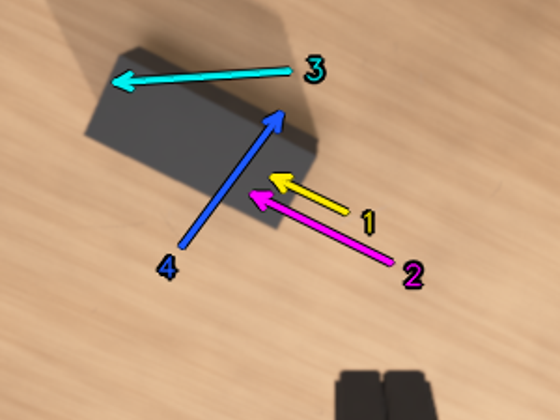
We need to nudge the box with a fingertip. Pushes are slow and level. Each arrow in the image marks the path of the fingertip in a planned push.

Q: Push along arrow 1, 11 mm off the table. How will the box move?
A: It slides along with almost no turn.
